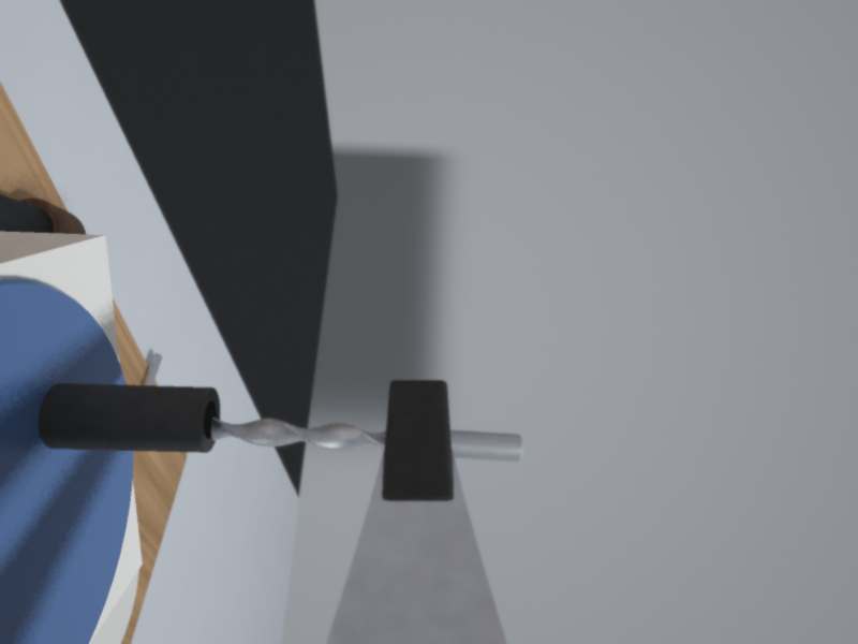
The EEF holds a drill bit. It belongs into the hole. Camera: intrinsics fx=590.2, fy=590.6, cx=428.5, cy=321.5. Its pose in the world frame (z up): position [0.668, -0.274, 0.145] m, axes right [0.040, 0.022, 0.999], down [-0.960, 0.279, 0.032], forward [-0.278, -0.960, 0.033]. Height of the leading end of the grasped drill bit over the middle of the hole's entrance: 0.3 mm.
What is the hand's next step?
Tilt the drill bit's back end 2 degrees toward the top of the picture, pivoting on its leading end. Move the drill bit 1.8 mm toward the top of the picture and 1.6 mm to the near side. Then guide it straight in.
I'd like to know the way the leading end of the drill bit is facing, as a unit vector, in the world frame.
[0.05, 0.01, -1.00]
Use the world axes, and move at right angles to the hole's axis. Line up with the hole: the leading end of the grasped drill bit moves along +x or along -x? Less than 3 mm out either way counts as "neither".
neither
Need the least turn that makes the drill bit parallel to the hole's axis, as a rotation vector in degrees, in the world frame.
[-1, 3, 0]
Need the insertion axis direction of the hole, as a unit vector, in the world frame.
[0.00, 0.00, -1.00]
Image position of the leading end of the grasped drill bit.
(213, 429)
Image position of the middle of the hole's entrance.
(210, 419)
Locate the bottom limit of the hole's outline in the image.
(208, 439)
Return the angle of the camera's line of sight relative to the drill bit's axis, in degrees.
74 degrees
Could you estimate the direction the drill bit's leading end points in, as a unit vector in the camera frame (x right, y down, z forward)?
[-1.00, -0.07, -0.06]
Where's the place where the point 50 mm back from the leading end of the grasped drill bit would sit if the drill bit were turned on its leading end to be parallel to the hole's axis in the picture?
(465, 435)
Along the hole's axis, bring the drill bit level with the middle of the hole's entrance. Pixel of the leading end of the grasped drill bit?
(212, 429)
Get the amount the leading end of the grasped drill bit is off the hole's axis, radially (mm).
2.4 mm
